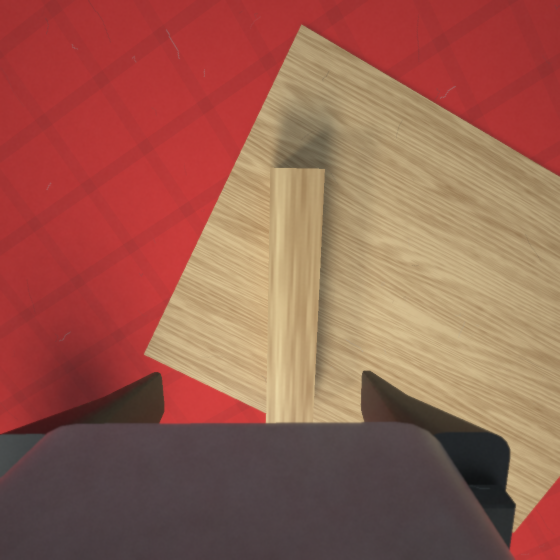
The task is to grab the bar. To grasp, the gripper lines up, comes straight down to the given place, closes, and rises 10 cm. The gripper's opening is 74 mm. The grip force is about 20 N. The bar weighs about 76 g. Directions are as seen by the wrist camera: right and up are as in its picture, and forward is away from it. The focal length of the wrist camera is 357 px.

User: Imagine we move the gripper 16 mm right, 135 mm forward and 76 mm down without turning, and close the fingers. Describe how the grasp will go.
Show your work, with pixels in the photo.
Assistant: Open fingertips: (243, 436) and (341, 436)
Their height above the table: 10 mm
Way in: clear.
Between the pads: nothing. They close 7 mm to the side of it.
Answer: The fingers miss it, and close on air.

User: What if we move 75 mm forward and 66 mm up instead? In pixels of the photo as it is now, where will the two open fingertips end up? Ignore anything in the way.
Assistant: (205, 238) and (331, 236)
